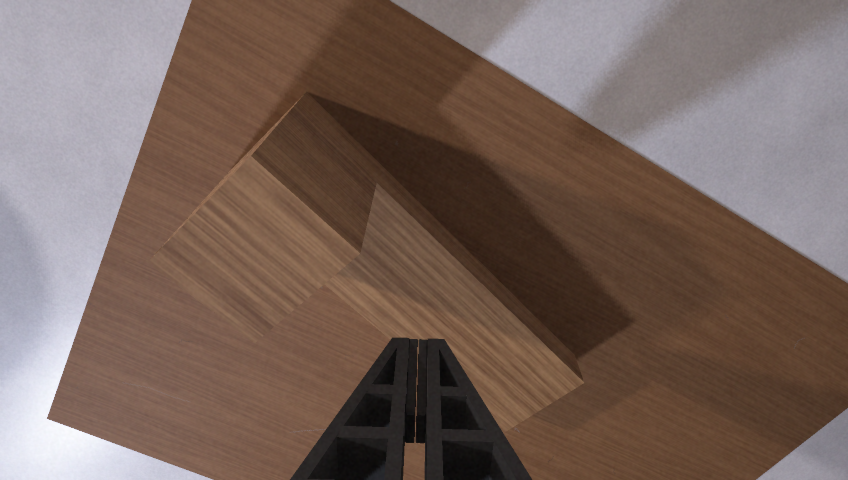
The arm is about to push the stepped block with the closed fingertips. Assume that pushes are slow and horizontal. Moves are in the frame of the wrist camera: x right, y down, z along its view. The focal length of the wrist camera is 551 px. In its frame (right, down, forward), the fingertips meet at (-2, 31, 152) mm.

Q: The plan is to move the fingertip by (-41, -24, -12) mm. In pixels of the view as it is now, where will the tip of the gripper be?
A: (255, 265)

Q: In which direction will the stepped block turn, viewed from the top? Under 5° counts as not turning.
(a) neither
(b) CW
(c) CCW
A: a
